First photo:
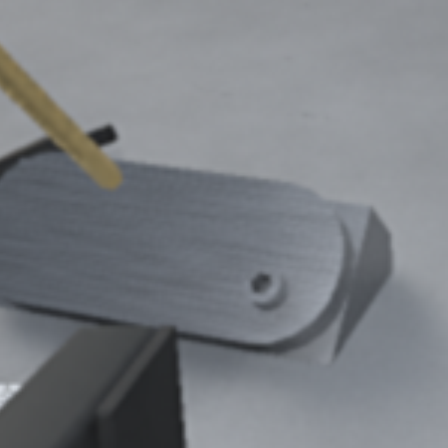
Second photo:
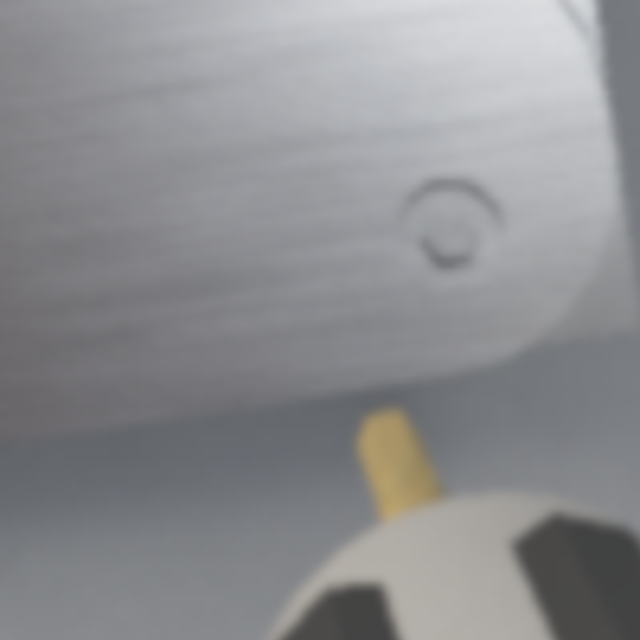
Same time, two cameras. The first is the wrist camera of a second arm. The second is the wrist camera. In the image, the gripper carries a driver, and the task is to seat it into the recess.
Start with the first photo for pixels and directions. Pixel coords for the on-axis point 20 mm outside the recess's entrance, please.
[209, 236]
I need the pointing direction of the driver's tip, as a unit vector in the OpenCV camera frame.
[0.13, 0.23, 0.97]
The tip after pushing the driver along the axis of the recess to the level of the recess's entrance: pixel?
[245, 293]
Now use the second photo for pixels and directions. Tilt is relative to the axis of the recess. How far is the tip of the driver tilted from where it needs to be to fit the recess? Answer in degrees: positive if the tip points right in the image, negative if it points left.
-7°
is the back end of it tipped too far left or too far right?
right
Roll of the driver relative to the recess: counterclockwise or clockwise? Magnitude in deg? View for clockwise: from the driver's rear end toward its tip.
Unclear from this view: probably between 14° clockwise and 16° counterclockwise. I'd look again from closer, or from another side.
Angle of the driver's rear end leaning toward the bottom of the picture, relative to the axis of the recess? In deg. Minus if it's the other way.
0
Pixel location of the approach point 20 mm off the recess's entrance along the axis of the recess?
[438, 302]
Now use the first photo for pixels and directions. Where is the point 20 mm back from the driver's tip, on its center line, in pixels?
[43, 110]
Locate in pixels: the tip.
[112, 179]
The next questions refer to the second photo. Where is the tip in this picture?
[388, 438]
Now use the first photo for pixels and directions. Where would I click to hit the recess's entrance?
[261, 283]
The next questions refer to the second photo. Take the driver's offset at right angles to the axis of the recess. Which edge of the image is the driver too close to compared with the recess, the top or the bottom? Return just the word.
bottom
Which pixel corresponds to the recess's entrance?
[449, 240]
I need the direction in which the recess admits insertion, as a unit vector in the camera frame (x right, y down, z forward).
[-0.06, -0.39, 0.92]
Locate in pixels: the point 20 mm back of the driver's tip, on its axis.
[425, 538]
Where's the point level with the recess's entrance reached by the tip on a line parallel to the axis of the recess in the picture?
[421, 279]
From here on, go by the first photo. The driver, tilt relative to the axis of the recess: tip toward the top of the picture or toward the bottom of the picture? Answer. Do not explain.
up
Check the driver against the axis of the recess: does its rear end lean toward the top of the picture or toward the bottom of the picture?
down
